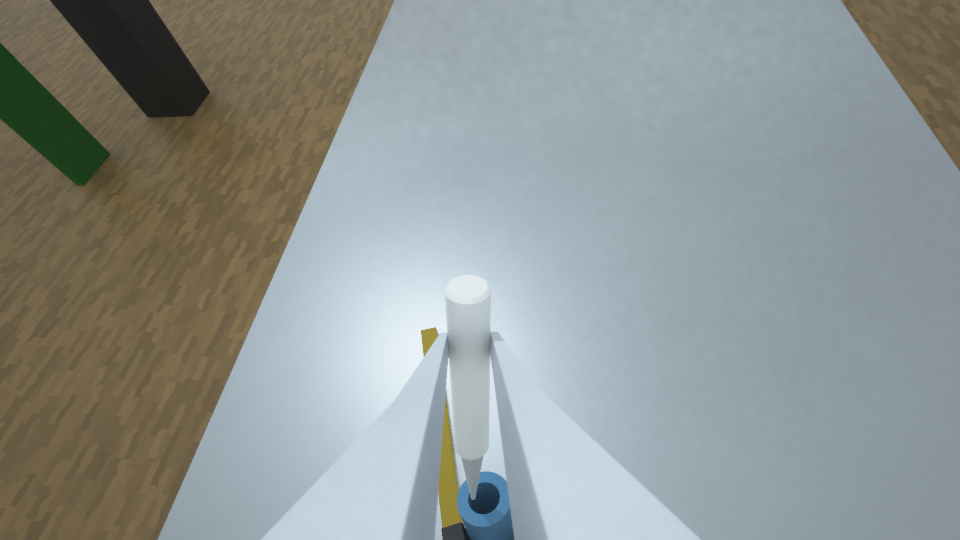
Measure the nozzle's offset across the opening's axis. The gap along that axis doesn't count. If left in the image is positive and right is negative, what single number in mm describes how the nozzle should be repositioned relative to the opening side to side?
-4.1 mm
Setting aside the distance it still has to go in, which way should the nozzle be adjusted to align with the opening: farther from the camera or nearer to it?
Nearer
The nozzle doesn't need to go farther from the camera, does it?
No, it doesn't.
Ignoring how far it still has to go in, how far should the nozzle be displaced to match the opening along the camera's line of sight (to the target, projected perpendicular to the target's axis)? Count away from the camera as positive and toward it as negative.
-1.8 mm
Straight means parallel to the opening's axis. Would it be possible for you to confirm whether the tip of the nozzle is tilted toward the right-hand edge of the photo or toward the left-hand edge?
It is tilted toward the left-hand edge.
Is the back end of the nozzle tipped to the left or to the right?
right
